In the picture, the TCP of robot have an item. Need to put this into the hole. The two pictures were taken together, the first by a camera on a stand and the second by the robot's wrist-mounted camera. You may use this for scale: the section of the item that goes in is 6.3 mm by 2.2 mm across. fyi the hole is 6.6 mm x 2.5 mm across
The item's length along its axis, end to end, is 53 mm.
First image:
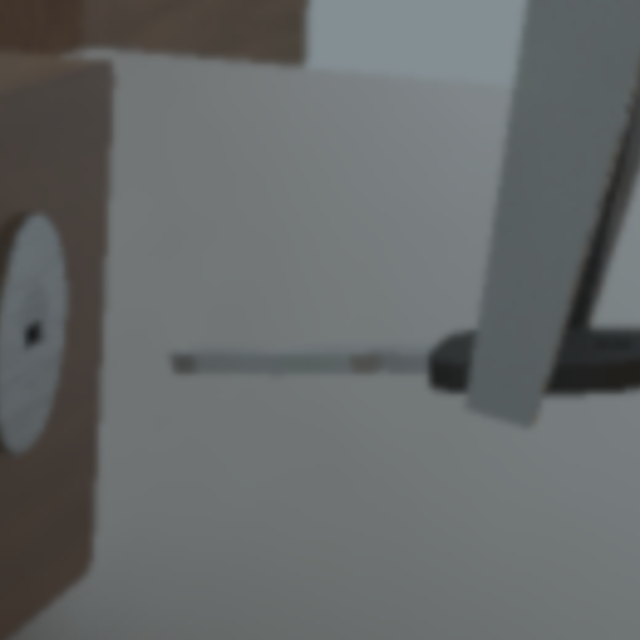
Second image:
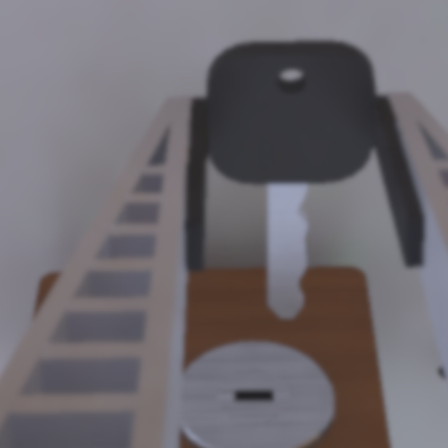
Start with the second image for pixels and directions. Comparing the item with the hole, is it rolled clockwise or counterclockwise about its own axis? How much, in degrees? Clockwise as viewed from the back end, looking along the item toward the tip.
0°
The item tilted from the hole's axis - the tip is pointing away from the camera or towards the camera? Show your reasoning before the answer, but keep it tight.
Tip at (287, 313)
50 mm back along its center line: (291, 63)
If it were straight, that would be at (289, 41)
The difference has a component of 20.3 px towards the camera
At about 3.69 px/mm, that's 20.3 / 3.69 = 5.5 mm
Its back end leans asin(5.5 / 50) = 6° that way, so its tip points away from the camera
Final answer: Away
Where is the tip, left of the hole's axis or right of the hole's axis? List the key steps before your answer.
Tip at (287, 313), hole at (253, 395)
Gap along the axis ≈ 18.0 mm
Pushed straight in, it lands at (286, 394)
Its miss has a component of 32.7 px right
Scale that way ≈ 5.97 px/mm
Offset = 32.7 / 5.97 = 5.5 mm
Final answer: Right
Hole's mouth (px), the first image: (32, 334)
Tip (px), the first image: (173, 361)
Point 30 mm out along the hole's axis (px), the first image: (291, 363)
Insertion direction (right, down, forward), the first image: [-0.94, -0.04, 0.33]
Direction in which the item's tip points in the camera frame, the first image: [-0.94, 0.07, 0.33]
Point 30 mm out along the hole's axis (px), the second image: (252, 255)
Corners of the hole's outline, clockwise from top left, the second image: (233, 390), (273, 390), (273, 401), (234, 401)
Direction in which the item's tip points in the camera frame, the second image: [0.01, 0.78, 0.62]
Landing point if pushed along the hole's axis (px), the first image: (17, 344)
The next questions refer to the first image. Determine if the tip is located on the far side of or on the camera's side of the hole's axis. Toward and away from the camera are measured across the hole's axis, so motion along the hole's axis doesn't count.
Camera's side
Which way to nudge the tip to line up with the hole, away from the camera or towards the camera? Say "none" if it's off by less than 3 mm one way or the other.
Away
